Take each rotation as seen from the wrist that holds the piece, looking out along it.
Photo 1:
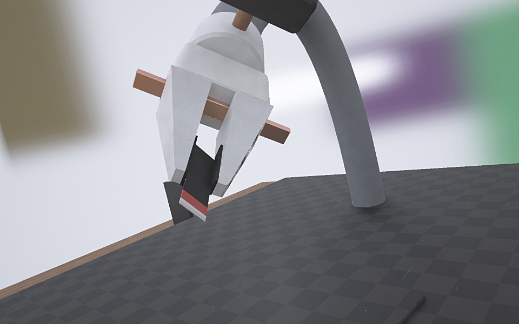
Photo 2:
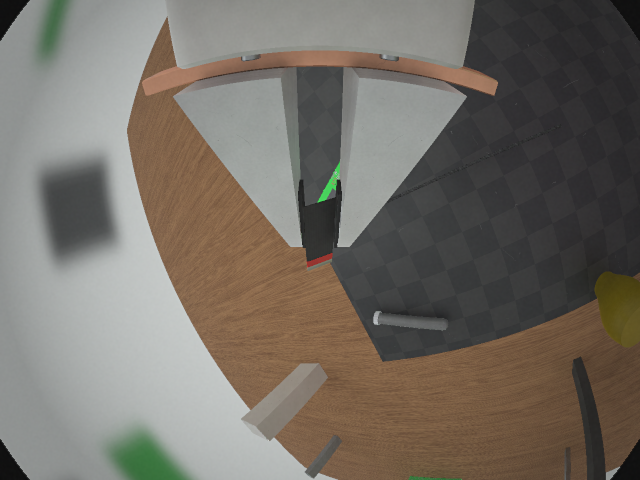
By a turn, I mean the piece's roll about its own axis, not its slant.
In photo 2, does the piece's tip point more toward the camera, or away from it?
Away
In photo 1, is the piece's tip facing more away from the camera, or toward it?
Toward
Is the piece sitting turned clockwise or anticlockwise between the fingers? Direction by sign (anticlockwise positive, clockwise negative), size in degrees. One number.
24.0
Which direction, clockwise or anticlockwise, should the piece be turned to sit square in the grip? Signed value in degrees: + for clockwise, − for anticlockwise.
24.0
